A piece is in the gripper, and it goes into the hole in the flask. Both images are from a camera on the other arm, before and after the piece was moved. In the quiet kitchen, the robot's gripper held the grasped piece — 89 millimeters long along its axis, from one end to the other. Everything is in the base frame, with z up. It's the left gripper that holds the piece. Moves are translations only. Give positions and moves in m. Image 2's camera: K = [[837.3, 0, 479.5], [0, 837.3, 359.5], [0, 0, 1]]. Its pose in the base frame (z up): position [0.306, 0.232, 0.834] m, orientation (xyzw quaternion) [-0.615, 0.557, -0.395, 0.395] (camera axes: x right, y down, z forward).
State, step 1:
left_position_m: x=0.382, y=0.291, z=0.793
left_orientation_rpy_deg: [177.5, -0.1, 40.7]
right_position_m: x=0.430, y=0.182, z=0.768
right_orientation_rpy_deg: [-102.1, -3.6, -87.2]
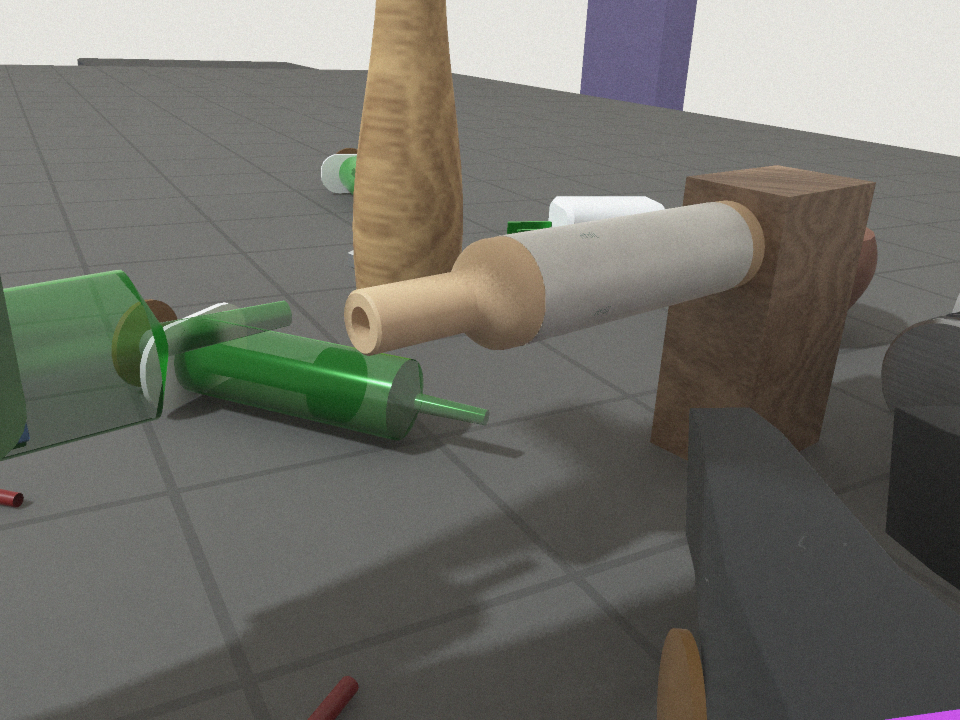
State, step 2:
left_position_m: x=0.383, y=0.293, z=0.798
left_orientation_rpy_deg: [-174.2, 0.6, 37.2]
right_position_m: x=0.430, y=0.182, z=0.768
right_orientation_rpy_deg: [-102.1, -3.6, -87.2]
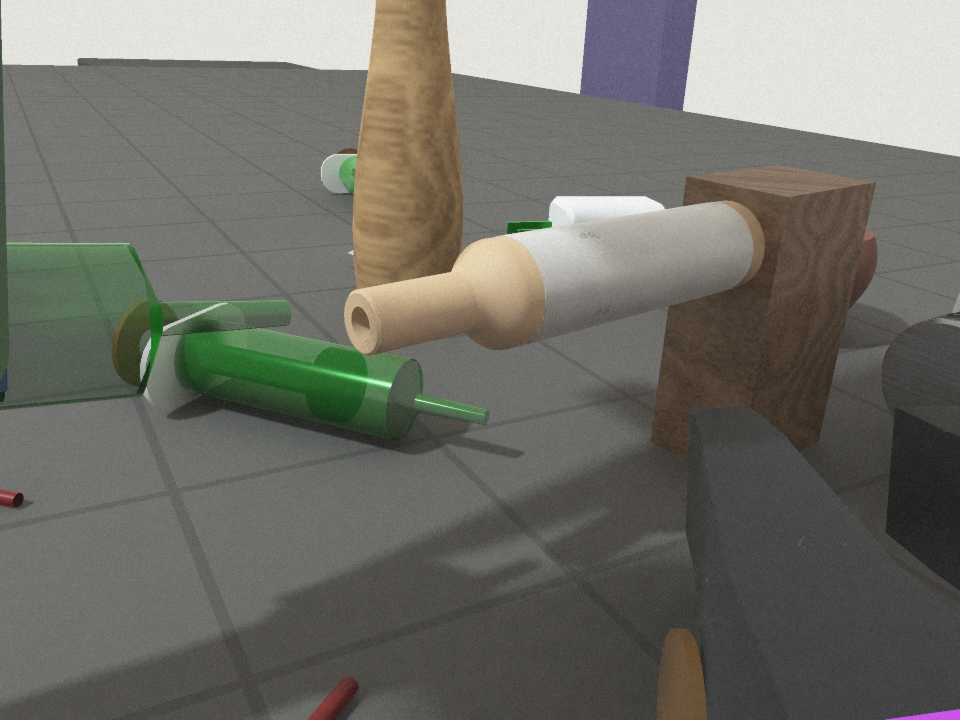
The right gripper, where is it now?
x=0.430, y=0.182, z=0.768
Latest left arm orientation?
[-174.2, 0.6, 37.2]
